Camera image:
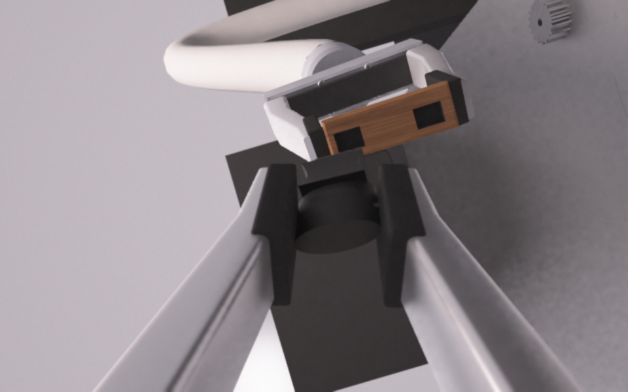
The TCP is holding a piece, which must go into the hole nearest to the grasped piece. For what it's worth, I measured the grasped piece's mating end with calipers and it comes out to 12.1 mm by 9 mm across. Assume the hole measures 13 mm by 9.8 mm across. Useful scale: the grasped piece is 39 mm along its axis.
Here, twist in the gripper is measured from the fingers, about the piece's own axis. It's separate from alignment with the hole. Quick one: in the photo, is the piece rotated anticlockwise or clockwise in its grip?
It's rotated anticlockwise in its grip.

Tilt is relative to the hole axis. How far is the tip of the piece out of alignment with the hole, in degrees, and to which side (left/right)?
4 degrees, left

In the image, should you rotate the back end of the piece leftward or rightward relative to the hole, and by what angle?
Leftward, 4°

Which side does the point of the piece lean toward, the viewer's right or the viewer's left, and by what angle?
The viewer's left, 4°

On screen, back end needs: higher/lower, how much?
Higher, 19°

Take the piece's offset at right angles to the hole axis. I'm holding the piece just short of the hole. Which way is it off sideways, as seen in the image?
Left.

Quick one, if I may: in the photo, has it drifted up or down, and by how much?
Down, 1.6 mm
